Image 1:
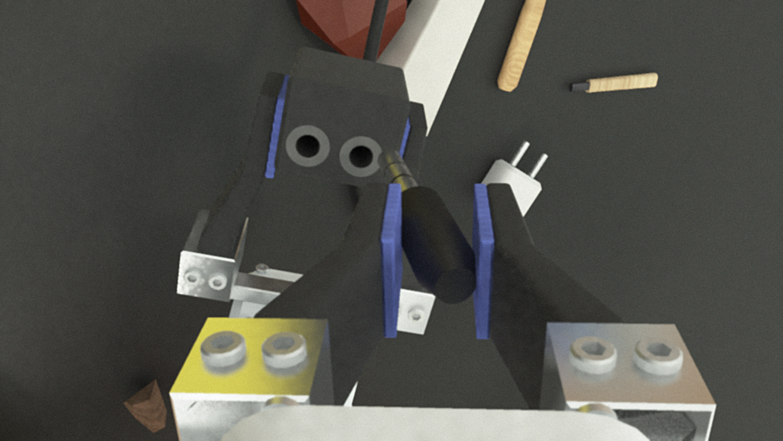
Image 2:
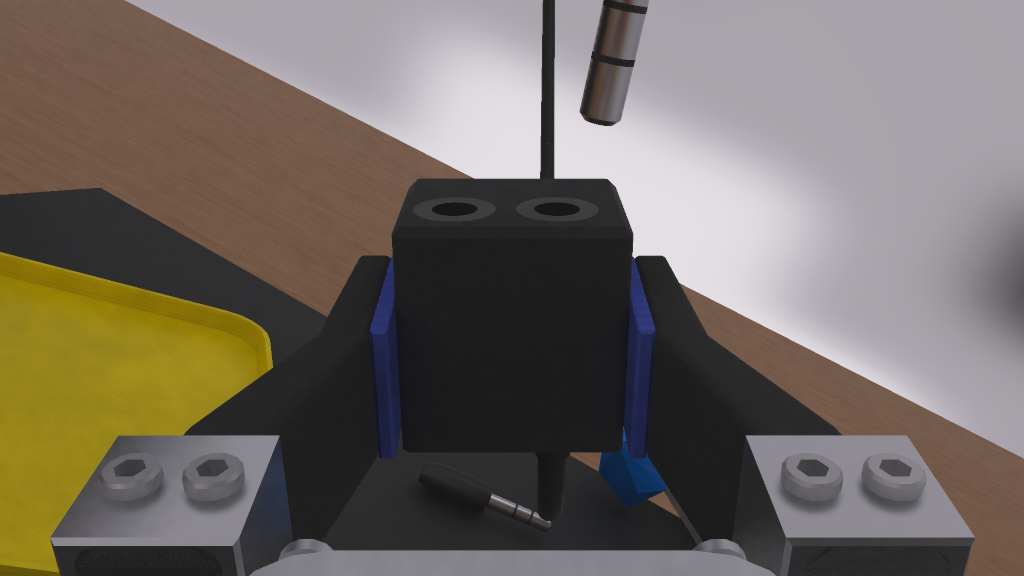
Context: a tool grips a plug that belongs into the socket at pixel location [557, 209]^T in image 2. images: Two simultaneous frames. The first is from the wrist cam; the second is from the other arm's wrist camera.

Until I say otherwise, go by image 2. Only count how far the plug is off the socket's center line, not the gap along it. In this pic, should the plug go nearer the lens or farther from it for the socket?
Nearer
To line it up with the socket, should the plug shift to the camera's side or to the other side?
the camera's side
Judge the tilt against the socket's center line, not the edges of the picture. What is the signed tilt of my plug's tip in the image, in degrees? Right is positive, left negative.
-11°
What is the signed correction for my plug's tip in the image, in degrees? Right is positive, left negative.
11°
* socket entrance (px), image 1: (361, 156)
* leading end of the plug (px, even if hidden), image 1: (388, 158)
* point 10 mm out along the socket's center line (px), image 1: (361, 170)
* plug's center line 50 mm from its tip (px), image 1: (440, 256)
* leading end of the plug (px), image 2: (598, 121)
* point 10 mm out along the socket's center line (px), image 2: (558, 142)
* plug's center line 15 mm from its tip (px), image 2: (621, 19)
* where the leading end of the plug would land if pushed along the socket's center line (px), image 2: (595, 198)
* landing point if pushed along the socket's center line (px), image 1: (387, 142)
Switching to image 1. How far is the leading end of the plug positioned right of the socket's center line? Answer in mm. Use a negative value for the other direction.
+7
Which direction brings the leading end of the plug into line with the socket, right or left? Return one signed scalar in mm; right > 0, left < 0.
-7
